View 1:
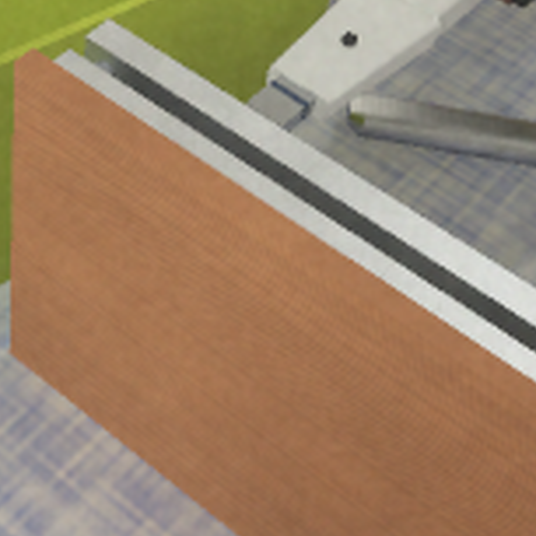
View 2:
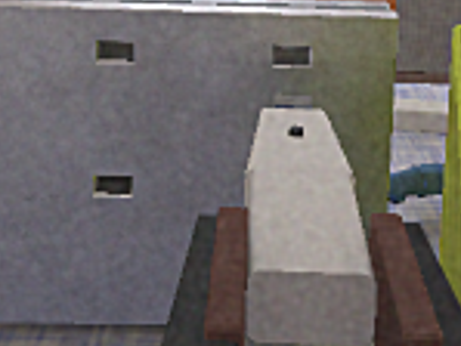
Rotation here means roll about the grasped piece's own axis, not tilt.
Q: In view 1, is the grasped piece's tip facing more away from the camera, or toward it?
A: toward
